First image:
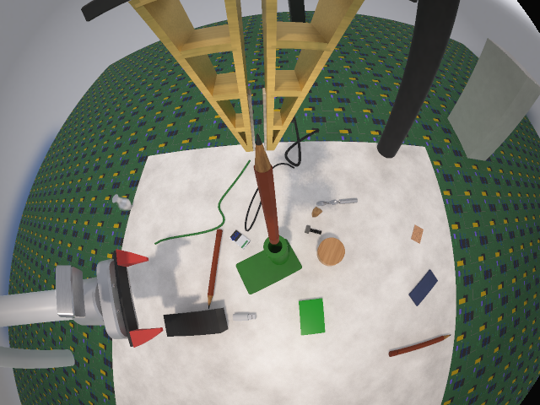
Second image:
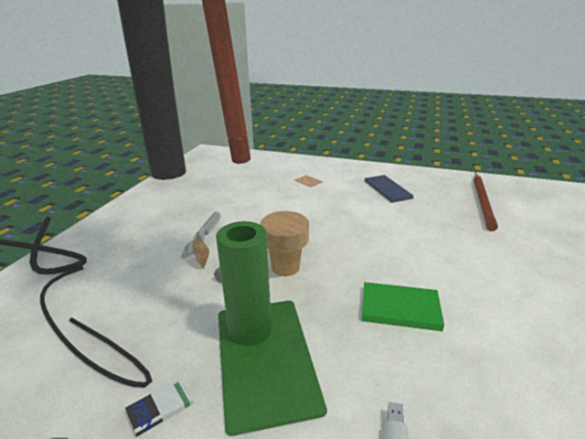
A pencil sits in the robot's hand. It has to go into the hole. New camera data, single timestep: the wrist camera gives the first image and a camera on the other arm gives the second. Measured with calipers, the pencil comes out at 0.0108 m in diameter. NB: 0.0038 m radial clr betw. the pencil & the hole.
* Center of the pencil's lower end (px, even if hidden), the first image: (274, 239)
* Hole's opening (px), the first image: (275, 246)
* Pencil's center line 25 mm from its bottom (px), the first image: (273, 230)
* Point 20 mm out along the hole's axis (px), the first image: (273, 242)
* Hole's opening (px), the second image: (241, 233)
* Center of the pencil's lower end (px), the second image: (241, 161)
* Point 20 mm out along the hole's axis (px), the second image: (238, 204)
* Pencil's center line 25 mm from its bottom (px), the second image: (233, 115)
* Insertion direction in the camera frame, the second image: [0.01, 0.87, 0.50]
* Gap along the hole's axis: 45.4 mm
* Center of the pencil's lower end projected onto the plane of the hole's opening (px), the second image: (247, 231)
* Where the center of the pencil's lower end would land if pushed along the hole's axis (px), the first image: (277, 248)

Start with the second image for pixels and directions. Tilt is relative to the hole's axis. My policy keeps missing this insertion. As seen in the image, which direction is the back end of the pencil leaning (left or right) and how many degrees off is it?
Left, 5 degrees

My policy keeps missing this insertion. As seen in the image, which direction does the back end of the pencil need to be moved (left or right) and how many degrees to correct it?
Right, 5 degrees

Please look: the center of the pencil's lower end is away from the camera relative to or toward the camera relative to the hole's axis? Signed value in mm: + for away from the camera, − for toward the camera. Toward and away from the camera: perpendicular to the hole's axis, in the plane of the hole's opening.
+2.0

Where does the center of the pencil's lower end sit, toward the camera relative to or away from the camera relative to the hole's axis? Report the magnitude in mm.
Away, 2.0 mm

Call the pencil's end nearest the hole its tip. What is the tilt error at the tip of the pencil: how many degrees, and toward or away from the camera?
5° toward the camera
